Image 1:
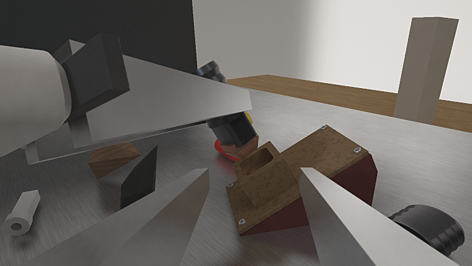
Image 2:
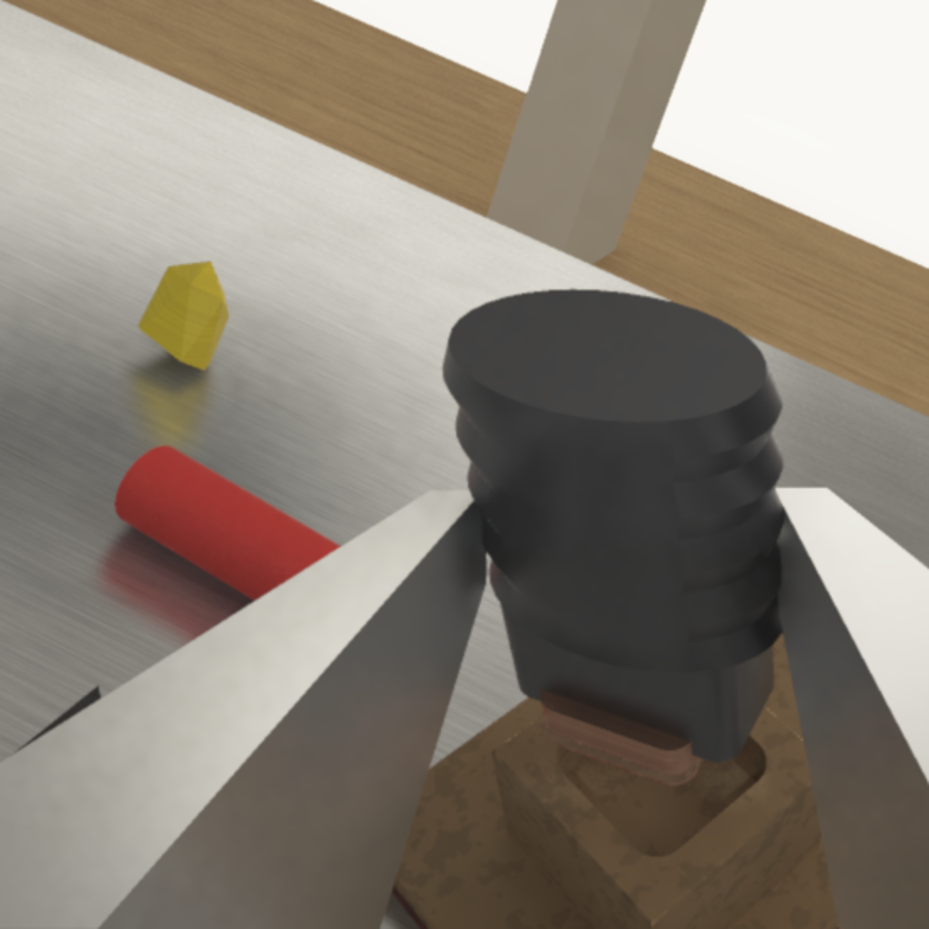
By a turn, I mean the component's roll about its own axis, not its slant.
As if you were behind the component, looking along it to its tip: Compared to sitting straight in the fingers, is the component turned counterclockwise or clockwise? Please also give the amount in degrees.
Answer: 26° clockwise
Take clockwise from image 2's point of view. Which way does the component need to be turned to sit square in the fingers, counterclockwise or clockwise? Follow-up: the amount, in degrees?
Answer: 26° counterclockwise
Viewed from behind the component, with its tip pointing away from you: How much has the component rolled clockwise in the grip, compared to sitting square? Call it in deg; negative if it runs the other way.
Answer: 26
